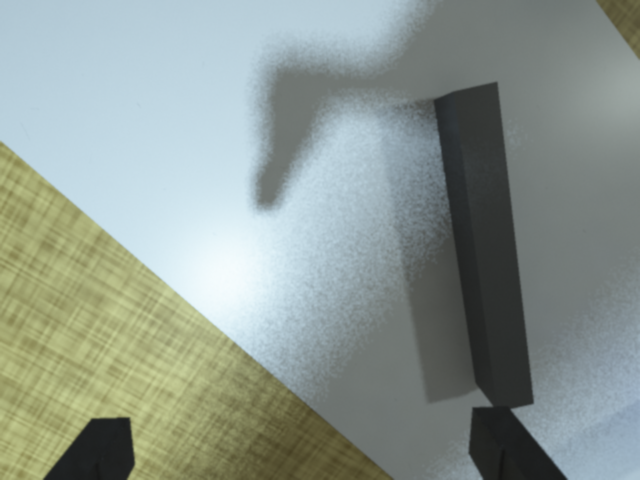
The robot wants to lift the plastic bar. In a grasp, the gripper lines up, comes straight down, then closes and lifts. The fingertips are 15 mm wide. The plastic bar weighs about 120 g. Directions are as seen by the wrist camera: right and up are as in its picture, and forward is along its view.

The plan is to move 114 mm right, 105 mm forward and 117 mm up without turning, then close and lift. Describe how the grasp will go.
It's held firmly, and lifts cleanly.
